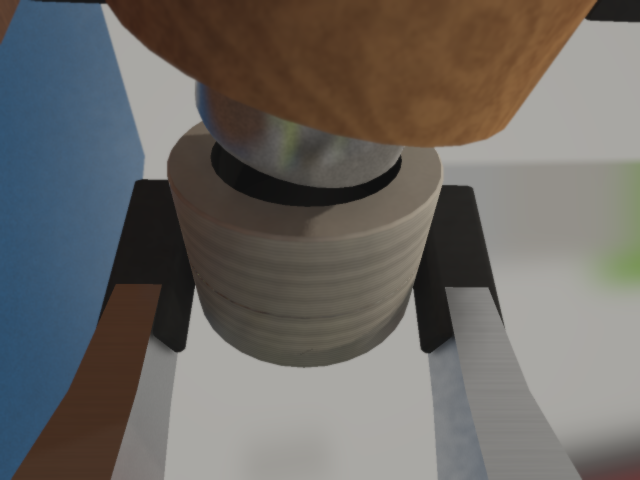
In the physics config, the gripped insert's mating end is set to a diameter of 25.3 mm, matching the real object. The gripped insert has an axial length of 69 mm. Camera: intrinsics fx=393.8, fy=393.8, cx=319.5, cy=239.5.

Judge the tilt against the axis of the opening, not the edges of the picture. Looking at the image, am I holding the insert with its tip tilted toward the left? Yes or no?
Yes
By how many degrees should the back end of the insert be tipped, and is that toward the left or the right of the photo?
13.6°, toward the left.
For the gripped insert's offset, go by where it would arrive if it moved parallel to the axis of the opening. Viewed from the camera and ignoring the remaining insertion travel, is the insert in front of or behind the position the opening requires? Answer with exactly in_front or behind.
in_front
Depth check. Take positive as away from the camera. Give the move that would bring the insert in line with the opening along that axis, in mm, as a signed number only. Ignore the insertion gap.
+2.7
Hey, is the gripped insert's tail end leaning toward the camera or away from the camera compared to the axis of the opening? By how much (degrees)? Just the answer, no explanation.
toward, 6.9 degrees
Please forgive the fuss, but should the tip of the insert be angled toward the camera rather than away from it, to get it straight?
Yes
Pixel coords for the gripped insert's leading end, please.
[301, 120]
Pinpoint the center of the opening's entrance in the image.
[307, 150]
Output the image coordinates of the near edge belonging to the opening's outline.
[307, 206]
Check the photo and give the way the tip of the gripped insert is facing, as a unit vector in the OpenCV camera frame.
[-0.27, 0.64, 0.72]
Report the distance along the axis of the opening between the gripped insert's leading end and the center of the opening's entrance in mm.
5.5 mm
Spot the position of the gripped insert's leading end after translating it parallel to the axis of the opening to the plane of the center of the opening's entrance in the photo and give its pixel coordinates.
[301, 160]
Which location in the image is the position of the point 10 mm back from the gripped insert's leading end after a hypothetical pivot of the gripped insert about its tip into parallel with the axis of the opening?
[302, 31]
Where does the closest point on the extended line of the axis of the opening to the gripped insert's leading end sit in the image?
[307, 111]
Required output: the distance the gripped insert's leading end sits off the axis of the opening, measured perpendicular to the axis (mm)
2.8 mm
